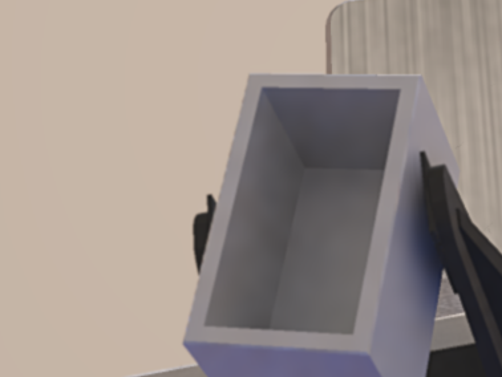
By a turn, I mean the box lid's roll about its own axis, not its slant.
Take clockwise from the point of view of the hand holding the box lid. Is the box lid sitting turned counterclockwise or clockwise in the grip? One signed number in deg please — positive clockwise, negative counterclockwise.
-16
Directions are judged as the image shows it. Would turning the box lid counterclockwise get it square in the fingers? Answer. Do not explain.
Yes
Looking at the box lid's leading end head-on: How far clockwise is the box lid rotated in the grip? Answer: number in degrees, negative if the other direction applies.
16
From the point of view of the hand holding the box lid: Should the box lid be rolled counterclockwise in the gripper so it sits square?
No
